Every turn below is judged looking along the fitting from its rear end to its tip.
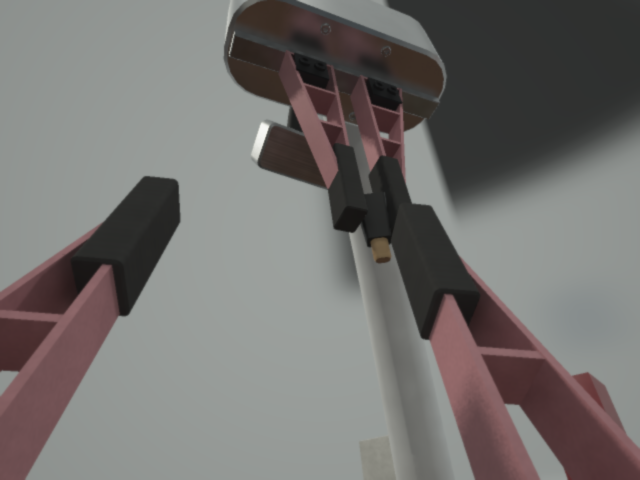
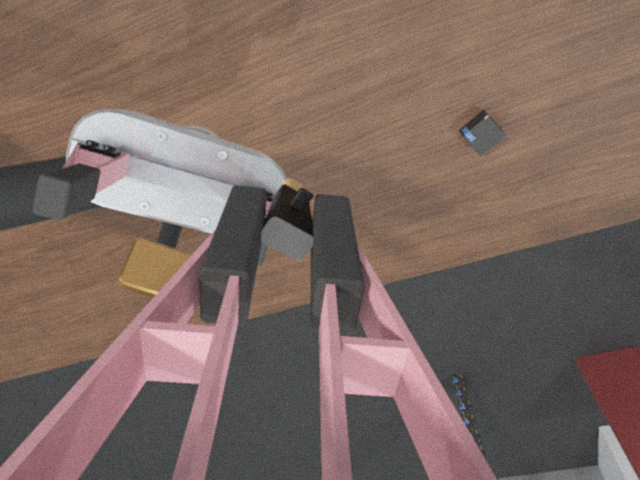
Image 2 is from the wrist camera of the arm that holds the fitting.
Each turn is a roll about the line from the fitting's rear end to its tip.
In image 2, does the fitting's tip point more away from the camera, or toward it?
away
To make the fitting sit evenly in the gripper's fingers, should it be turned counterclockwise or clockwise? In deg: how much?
counterclockwise, 27 deg
